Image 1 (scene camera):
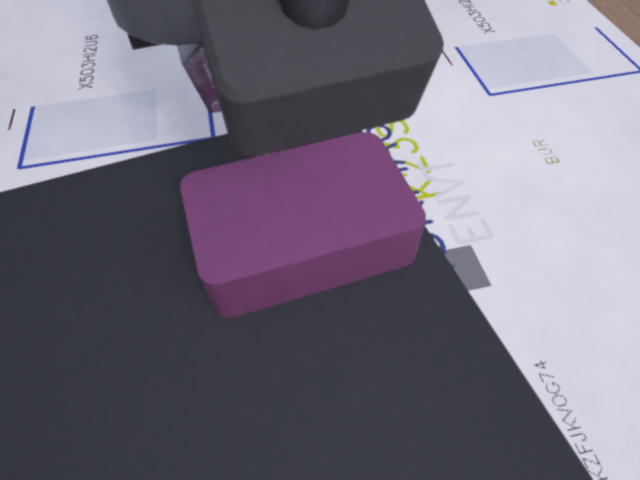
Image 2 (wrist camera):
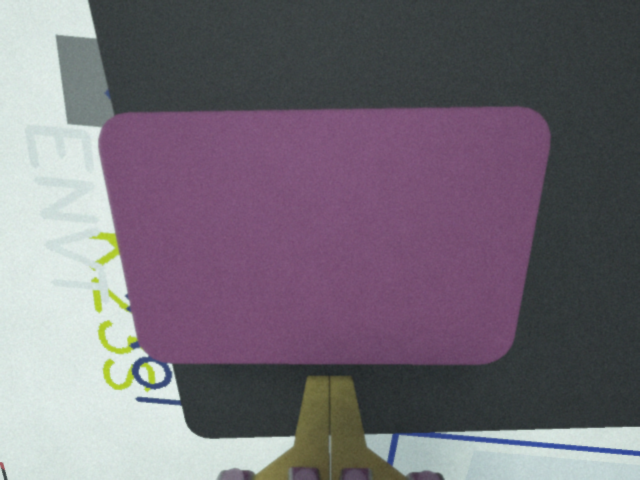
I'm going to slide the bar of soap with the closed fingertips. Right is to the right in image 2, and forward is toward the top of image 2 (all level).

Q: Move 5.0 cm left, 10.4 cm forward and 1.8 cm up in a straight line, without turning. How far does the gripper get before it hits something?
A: About 1.9 cm
